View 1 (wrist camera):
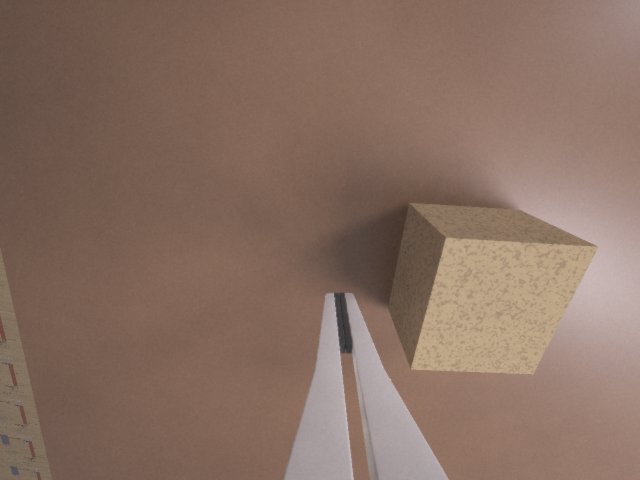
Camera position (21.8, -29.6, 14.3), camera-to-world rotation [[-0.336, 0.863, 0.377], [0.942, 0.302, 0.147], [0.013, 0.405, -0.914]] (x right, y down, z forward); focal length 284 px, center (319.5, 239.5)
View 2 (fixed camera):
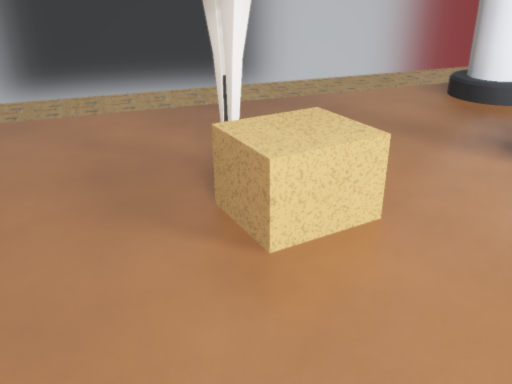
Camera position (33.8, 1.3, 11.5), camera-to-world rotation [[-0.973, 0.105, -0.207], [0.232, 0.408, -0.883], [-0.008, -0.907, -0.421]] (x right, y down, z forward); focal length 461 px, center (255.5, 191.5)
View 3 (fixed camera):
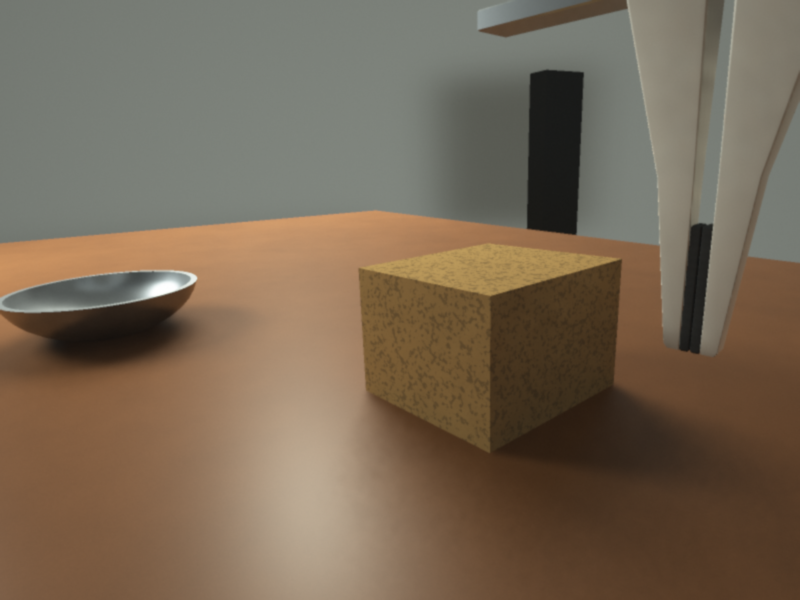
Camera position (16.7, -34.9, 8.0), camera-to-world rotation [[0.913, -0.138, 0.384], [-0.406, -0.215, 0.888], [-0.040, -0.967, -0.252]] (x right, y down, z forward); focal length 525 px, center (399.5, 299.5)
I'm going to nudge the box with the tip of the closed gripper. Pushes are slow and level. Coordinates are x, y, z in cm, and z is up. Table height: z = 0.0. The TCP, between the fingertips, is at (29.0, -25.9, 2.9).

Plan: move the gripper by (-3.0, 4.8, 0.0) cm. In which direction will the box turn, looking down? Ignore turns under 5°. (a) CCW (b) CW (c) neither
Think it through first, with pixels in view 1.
The push goes from (339, 296) to (459, 273).
In view 1, it goes mostly right.
The center of mass is at (468, 284). Projected to the push's height, it's at (474, 292).
The push's line passes above the center of mass.
Pushing right, above the center of mass, turns it clockwise.
Answer: b
